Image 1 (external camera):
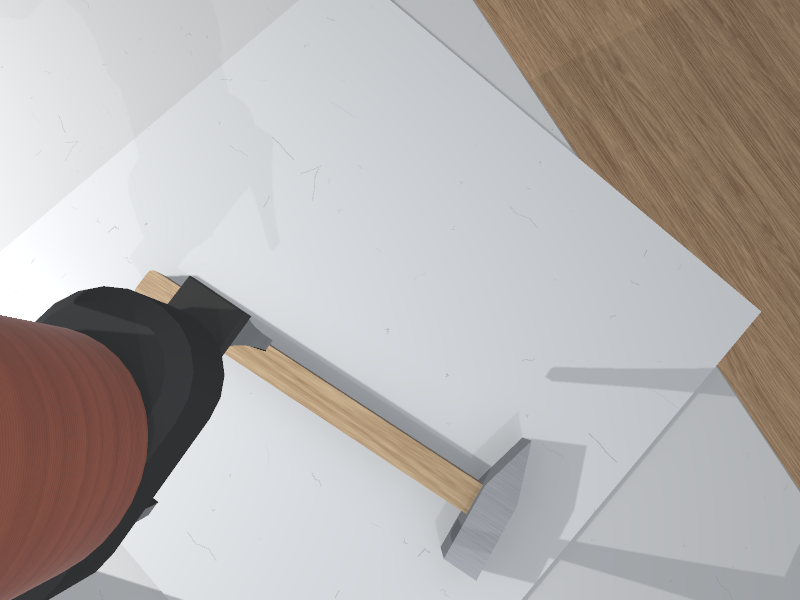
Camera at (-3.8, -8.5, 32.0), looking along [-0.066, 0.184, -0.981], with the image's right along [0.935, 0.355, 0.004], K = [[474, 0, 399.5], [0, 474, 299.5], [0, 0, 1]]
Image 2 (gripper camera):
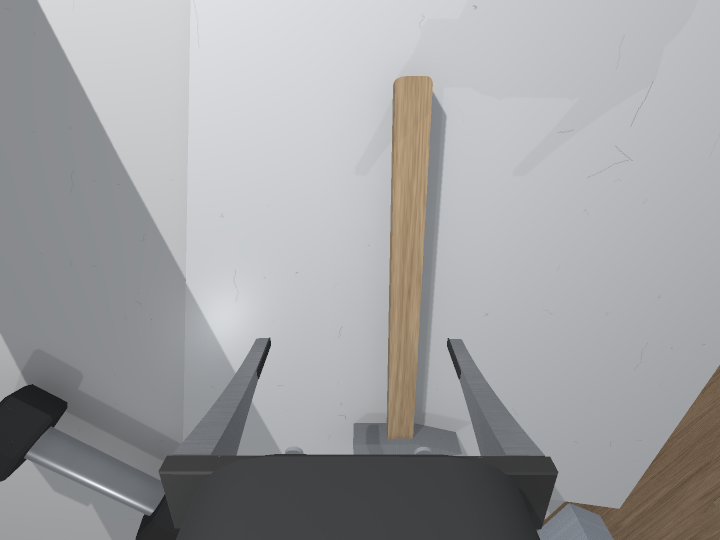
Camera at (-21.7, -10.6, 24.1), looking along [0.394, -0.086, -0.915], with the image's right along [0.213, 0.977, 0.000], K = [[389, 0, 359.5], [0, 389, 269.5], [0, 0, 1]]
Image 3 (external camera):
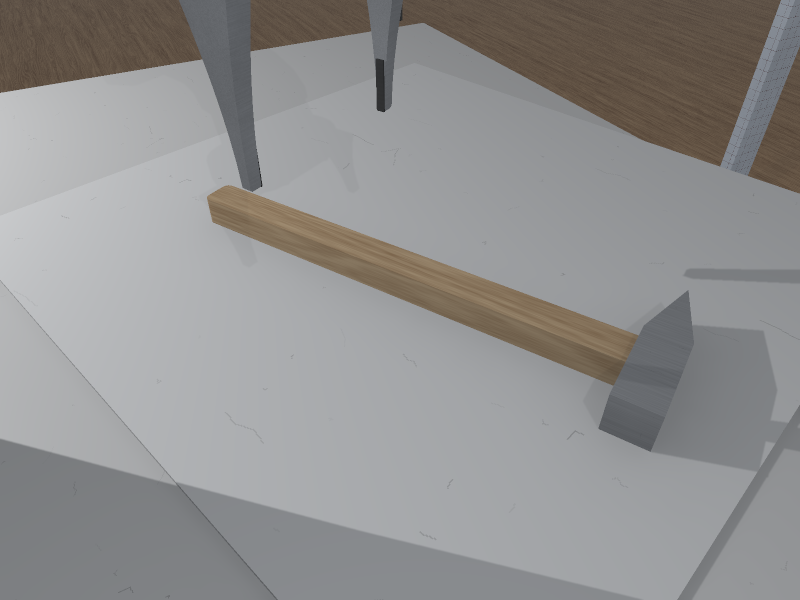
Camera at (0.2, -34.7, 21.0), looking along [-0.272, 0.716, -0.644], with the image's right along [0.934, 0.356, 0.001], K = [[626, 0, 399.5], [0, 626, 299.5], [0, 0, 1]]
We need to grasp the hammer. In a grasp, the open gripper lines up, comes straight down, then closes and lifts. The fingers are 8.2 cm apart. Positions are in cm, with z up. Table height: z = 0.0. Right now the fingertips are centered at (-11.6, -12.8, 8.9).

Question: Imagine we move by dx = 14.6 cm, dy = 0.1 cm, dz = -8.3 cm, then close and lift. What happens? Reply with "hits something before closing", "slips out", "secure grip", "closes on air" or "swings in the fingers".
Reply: secure grip

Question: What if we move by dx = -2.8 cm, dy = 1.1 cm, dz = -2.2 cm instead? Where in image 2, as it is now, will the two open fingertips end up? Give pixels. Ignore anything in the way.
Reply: (283, 264) and (452, 265)

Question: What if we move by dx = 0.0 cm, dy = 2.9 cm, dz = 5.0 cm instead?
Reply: (322, 409) and (562, 409)

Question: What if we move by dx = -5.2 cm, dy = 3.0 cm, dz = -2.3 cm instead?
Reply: (309, 209) and (487, 209)

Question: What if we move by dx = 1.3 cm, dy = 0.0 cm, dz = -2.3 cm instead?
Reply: (287, 336) and (441, 337)

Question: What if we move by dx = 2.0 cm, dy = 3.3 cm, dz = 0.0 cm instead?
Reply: (349, 362) and (521, 363)

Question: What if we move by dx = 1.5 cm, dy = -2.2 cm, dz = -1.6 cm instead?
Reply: (245, 354) and (402, 355)

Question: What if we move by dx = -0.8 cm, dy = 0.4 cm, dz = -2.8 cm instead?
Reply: (285, 296) and (442, 296)

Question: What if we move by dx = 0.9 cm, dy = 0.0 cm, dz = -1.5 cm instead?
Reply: (282, 338) and (443, 339)
